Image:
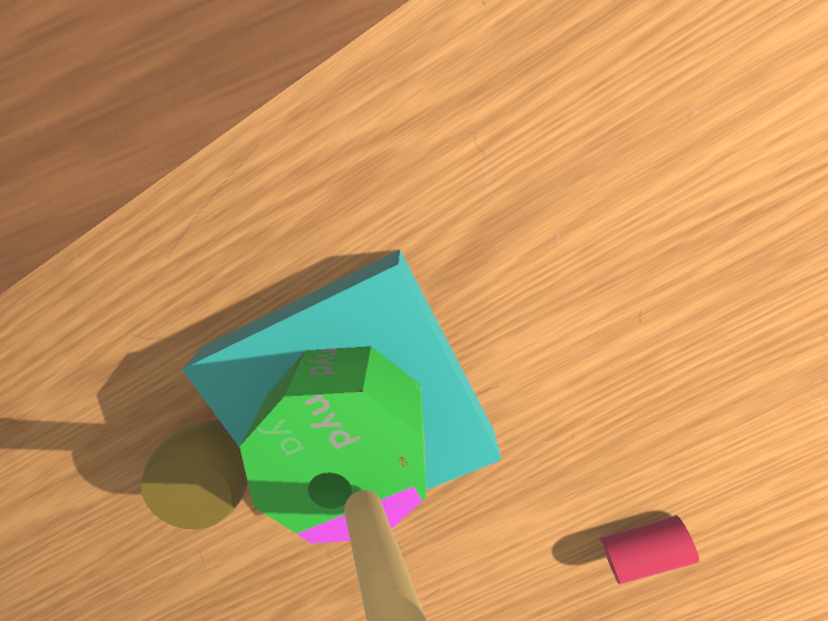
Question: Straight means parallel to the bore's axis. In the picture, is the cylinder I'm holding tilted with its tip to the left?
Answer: Yes
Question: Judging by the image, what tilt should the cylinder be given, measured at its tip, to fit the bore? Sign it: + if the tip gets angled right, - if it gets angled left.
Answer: 9°
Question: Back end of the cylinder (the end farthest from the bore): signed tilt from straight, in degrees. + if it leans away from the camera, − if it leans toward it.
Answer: -20°
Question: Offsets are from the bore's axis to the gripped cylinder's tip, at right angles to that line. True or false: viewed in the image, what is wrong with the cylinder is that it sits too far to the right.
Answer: True
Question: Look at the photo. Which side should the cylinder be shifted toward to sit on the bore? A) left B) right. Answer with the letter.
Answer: A
